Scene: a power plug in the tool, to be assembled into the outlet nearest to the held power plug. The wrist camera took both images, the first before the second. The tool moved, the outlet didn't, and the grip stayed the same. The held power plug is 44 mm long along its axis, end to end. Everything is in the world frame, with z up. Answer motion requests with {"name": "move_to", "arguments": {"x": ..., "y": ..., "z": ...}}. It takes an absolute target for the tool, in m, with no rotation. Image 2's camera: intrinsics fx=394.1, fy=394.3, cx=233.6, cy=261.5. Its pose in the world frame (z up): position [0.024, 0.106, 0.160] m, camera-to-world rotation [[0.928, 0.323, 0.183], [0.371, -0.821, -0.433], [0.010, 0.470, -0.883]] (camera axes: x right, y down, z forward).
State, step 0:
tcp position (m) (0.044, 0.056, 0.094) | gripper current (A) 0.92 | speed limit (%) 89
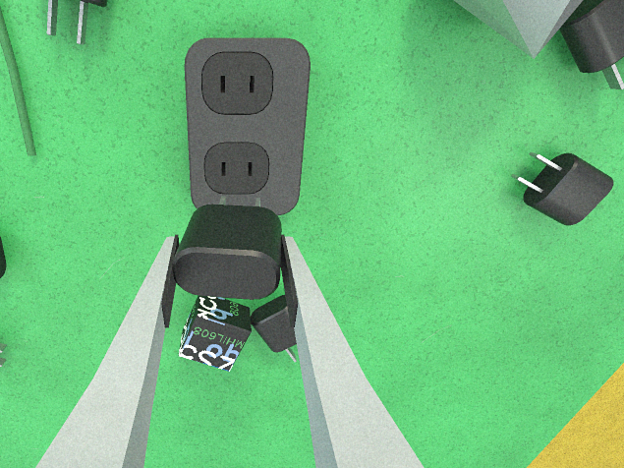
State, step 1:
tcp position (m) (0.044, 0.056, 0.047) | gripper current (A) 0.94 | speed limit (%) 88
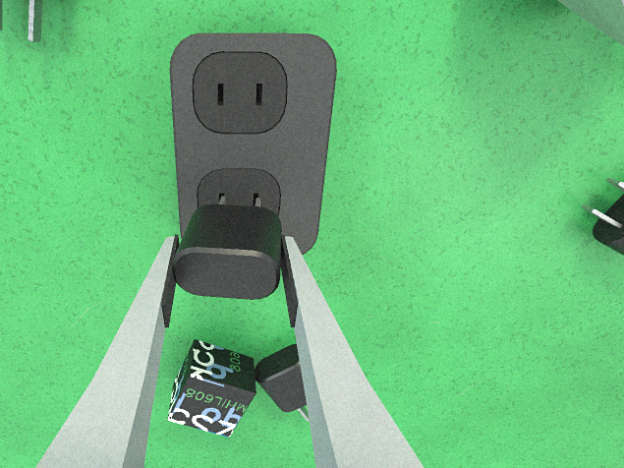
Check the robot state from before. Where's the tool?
(0.044, 0.056, 0.047)

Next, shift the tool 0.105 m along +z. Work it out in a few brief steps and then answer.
Now at (0.044, 0.056, 0.047)
Move by (0.000, 0.000, 0.105)
x: 0.044 + 0.000 = 0.044
y: 0.056 + 0.000 = 0.056
z: 0.047 + 0.105 = 0.152
Answer: {"name": "move_to", "arguments": {"x": 0.044, "y": 0.056, "z": 0.152}}

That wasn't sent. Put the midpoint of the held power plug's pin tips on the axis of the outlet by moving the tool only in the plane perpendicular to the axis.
{"name": "move_to", "arguments": {"x": 0.043, "y": 0.056, "z": 0.047}}

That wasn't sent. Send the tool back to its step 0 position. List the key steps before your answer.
Now at (0.044, 0.056, 0.047)
Move by (0.000, 0.000, 0.047)
x: 0.044 + 0.000 = 0.044
y: 0.056 + 0.000 = 0.056
z: 0.047 + 0.047 = 0.094
Answer: {"name": "move_to", "arguments": {"x": 0.044, "y": 0.056, "z": 0.094}}
